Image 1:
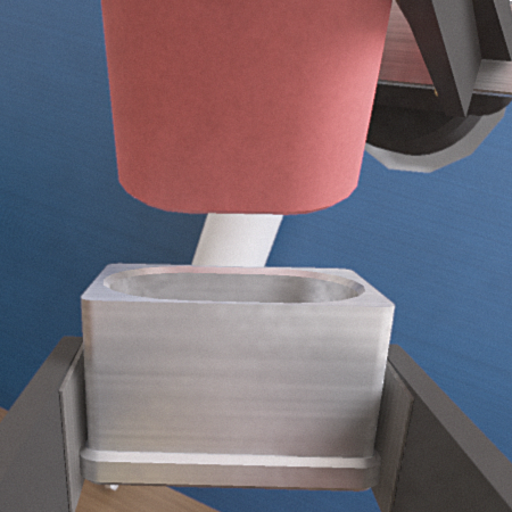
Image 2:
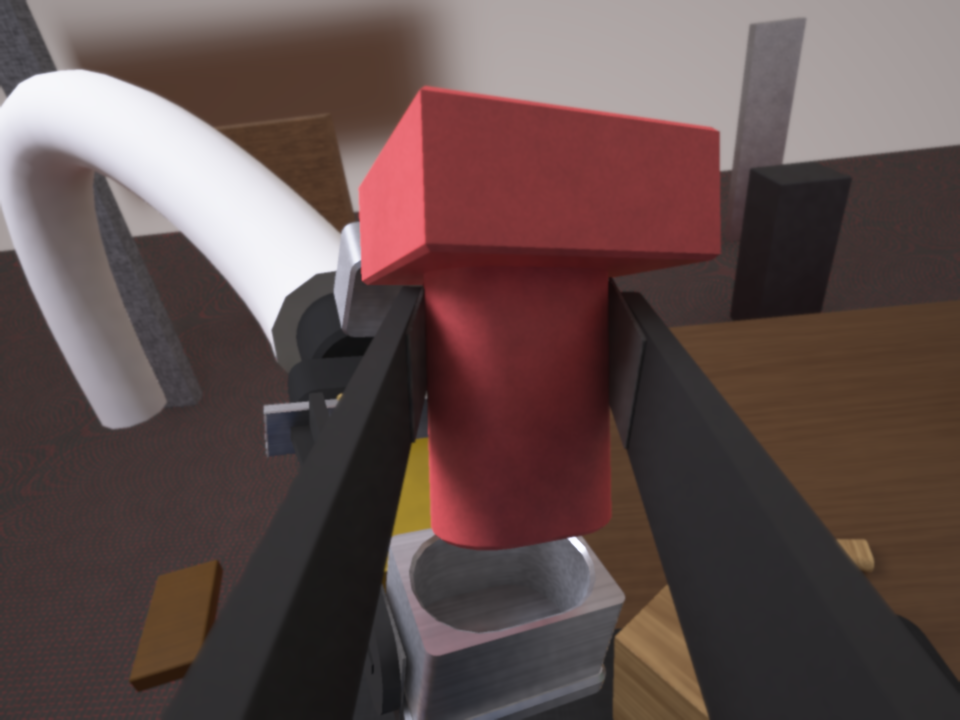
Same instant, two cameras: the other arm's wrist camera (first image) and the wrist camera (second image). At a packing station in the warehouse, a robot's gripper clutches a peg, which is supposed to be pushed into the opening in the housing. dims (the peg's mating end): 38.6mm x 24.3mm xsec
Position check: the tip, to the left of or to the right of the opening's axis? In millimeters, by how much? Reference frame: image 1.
0.2 mm left
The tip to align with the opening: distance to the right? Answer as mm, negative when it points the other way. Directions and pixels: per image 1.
0.2
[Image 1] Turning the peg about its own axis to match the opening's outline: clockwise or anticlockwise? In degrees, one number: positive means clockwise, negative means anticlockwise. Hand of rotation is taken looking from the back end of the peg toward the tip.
-2
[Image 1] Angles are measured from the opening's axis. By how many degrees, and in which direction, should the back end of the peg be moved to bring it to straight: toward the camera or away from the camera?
25°, away from the camera
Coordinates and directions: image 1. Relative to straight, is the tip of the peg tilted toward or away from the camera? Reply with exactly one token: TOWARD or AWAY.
AWAY
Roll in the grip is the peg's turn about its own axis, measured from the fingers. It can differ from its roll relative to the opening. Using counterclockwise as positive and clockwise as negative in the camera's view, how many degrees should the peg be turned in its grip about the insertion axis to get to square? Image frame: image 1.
-23°
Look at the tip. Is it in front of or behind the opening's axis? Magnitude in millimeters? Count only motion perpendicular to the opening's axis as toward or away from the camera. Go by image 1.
3.5 mm behind
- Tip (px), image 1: (236, 178)
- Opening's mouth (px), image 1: (233, 282)
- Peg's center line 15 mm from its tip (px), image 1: (241, 81)
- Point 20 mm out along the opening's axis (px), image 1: (239, 154)
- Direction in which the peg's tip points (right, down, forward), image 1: [0.01, 0.68, 0.74]
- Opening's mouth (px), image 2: (504, 567)
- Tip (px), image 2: (522, 524)
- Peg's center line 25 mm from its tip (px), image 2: (519, 405)
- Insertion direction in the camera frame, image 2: [-0.12, 0.89, 0.44]
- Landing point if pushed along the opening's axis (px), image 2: (511, 579)
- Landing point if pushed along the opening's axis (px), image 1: (232, 278)
